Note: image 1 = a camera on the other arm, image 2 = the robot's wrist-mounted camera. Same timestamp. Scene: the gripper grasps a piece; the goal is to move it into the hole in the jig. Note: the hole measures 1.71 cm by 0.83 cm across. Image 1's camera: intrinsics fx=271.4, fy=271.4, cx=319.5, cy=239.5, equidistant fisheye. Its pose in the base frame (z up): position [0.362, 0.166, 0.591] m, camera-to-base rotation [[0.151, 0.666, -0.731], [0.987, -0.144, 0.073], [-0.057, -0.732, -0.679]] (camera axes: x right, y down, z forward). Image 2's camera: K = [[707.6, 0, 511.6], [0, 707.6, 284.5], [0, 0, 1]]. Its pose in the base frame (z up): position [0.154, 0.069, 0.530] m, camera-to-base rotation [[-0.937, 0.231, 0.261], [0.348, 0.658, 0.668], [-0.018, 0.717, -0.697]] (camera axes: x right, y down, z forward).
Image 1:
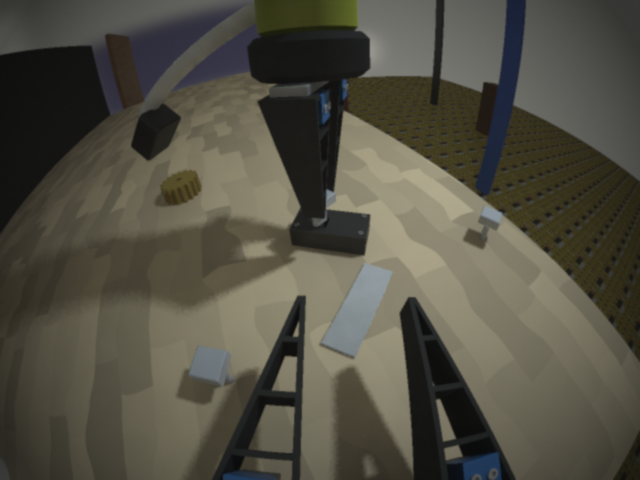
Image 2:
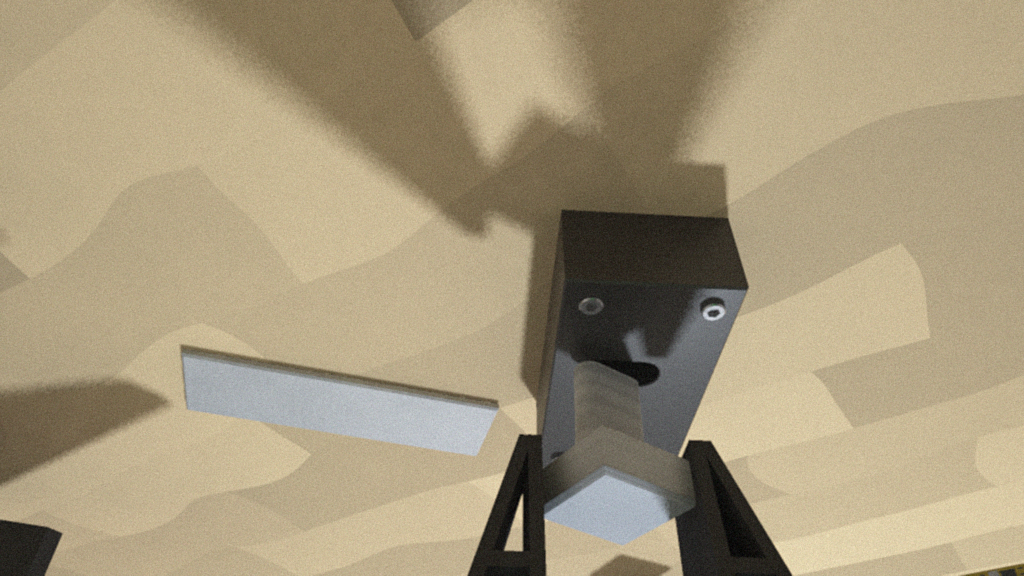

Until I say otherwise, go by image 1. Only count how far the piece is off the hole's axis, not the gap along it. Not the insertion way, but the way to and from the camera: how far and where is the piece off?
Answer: 2.4 mm too close to the camera
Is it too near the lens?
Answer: Yes
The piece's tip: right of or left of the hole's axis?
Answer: left
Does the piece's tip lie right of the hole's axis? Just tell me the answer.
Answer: no
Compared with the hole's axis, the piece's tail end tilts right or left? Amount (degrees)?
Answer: 0°
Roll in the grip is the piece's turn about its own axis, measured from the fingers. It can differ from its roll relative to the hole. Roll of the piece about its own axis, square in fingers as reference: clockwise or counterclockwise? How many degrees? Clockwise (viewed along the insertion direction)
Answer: clockwise, 30°
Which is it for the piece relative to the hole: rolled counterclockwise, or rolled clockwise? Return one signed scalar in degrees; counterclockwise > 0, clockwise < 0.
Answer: -30
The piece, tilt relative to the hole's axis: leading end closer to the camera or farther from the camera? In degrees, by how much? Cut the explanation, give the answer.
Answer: farther, 1°
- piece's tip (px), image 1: (319, 221)
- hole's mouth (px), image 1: (323, 222)
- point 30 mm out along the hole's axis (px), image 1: (321, 193)
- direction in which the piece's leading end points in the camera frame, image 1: [0.06, 0.72, 0.70]
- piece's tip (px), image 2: (606, 378)
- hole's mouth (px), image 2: (618, 373)
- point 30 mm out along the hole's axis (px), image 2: (633, 507)
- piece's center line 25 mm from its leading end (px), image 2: (613, 489)
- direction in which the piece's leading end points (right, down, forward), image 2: [0.04, -0.72, 0.70]
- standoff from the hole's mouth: 2.8 mm
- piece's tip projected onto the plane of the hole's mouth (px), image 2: (605, 367)
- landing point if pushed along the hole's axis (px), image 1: (320, 224)
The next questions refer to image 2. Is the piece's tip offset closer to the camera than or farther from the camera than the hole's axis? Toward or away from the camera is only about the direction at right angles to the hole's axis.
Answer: closer
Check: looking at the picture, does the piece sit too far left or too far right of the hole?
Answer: Too far left
